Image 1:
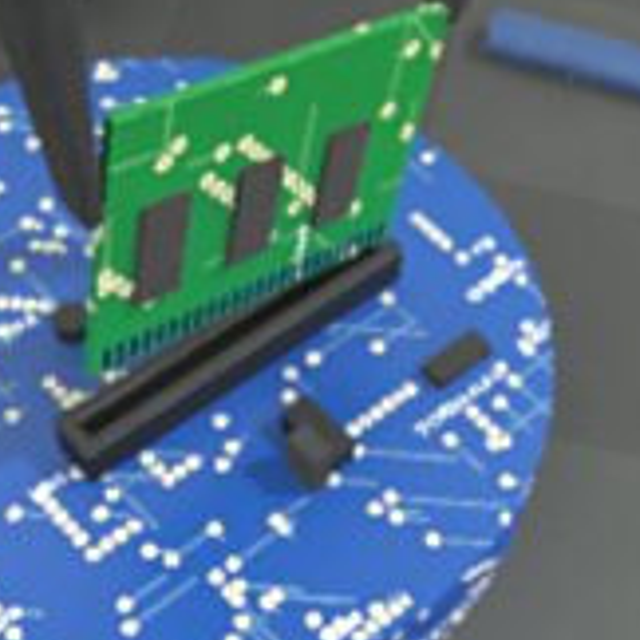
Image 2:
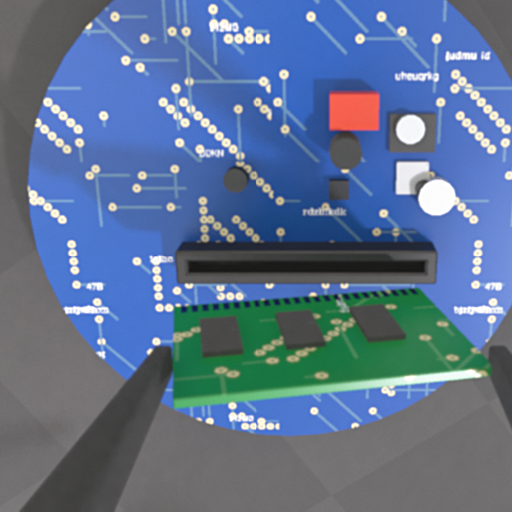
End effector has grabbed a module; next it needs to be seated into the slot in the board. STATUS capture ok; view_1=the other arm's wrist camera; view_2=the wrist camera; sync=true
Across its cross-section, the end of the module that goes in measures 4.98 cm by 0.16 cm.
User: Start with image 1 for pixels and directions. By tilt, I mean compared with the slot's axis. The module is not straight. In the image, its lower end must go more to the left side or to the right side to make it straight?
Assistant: right

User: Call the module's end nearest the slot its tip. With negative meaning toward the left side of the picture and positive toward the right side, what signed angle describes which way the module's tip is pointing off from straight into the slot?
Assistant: -8°

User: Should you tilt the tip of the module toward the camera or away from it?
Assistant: away

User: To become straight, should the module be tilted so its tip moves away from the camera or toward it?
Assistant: It should be tilted so its tip moves away from the camera.

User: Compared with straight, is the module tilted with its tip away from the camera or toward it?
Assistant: It's tilted with its tip toward the camera.

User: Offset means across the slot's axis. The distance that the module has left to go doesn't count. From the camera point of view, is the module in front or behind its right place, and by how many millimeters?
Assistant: In front, 3.0 mm

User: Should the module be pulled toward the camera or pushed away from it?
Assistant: pushed

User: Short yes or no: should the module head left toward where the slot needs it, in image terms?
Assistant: Yes
